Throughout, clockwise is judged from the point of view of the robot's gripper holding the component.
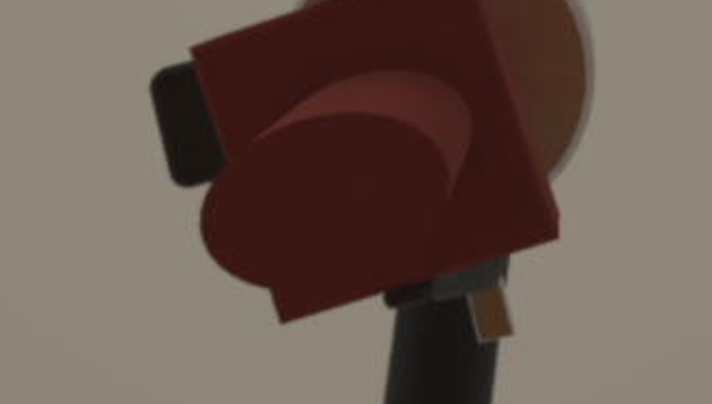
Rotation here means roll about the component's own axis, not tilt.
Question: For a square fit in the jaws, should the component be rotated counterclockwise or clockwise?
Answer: Counterclockwise
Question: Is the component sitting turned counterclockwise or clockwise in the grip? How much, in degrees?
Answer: 5° clockwise
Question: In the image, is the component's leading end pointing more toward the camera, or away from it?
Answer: Toward
